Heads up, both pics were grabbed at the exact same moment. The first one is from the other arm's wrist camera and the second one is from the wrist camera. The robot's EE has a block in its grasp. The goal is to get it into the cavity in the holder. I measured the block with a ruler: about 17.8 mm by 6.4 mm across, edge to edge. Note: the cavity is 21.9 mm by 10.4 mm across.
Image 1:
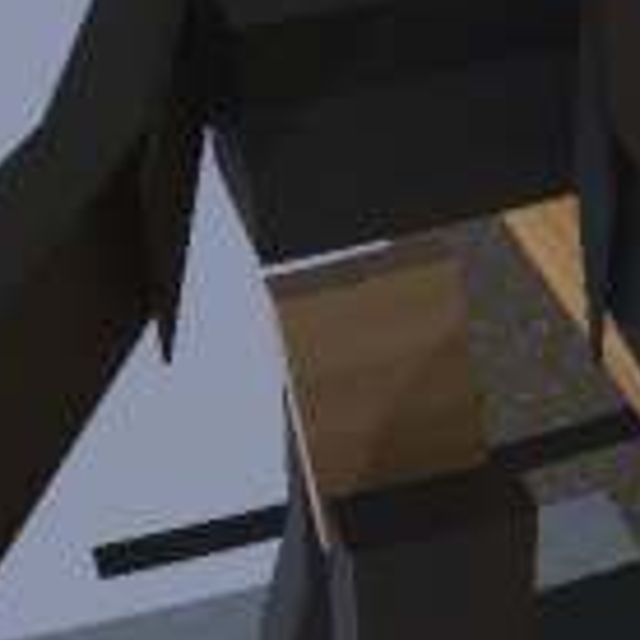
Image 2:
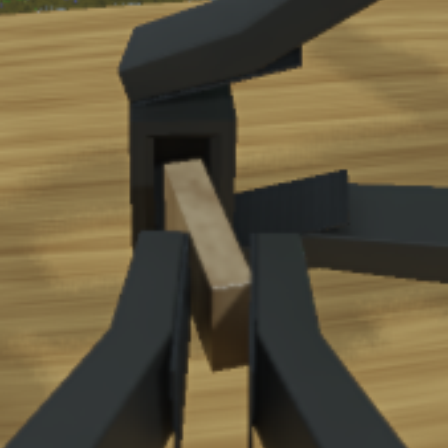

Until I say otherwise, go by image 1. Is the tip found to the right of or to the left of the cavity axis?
Left

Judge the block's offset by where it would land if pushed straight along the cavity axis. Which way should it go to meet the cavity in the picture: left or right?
Right

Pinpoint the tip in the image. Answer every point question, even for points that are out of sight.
(357, 268)

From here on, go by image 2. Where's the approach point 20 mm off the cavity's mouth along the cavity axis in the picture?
(189, 259)

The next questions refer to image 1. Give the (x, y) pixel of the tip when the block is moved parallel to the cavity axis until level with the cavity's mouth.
(350, 185)

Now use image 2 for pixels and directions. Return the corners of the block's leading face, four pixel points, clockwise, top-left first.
(164, 164), (200, 159), (200, 239), (166, 245)

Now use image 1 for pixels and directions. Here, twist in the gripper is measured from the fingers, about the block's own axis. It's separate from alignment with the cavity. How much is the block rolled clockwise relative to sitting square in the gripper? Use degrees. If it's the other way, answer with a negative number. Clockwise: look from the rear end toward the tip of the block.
1

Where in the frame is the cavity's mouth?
(395, 178)

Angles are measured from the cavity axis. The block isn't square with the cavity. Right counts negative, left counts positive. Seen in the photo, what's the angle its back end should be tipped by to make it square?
5°

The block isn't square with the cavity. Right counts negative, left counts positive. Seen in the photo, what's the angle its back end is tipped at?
-5°

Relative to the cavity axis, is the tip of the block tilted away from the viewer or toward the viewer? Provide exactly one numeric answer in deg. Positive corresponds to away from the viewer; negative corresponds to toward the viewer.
9

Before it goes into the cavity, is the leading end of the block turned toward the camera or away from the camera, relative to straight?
away

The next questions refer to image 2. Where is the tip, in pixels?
(182, 203)

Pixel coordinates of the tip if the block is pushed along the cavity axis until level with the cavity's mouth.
(180, 173)

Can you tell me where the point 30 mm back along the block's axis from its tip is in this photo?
(228, 318)

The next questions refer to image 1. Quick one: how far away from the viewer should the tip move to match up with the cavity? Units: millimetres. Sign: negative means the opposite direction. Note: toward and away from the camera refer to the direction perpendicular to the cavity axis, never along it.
0.6

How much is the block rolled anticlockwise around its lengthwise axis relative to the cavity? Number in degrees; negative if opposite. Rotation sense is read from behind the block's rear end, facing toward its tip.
1

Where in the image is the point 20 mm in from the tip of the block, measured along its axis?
(391, 439)

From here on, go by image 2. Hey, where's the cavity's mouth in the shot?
(182, 193)

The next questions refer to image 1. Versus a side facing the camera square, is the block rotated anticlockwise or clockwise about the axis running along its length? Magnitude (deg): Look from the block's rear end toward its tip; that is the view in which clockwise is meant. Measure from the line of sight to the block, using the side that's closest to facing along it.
Clockwise, 10°

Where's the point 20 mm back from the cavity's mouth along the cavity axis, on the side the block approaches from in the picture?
(408, 344)

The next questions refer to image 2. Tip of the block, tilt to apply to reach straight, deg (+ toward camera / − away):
-3°

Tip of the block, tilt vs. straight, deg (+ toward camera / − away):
3°
